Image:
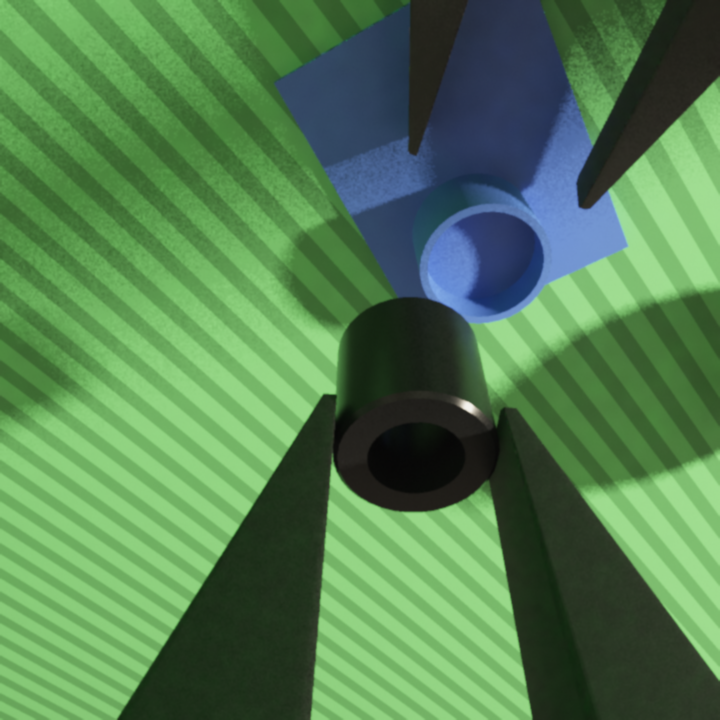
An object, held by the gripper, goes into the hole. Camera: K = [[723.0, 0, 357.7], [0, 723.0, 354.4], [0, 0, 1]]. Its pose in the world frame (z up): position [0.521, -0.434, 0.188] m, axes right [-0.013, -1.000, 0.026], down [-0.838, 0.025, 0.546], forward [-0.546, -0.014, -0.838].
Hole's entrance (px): (485, 266)
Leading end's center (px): (407, 356)
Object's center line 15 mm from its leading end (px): (411, 403)
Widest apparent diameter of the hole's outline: 118 px
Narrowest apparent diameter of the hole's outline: 102 px
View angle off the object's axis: 36.3°
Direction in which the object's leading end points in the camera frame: [0.01, -0.59, 0.81]
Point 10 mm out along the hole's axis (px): (493, 284)
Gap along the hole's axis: 40.6 mm
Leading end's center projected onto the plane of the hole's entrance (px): (394, 268)

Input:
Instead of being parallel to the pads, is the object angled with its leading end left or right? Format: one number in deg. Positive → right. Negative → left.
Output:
-1.2

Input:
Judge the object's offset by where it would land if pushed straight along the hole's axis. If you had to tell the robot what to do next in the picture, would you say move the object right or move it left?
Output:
I'd say move it right.

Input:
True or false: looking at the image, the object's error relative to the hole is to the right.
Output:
False

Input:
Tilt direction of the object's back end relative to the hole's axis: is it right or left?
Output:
Left

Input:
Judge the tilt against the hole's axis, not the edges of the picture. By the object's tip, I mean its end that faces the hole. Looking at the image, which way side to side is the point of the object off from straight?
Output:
Right

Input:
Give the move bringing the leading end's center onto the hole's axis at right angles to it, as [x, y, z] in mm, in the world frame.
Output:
[0.0, -23.1, 0.0]

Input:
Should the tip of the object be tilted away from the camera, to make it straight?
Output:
Yes

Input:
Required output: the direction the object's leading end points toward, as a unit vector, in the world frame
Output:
[0.05, -0.03, -1.00]
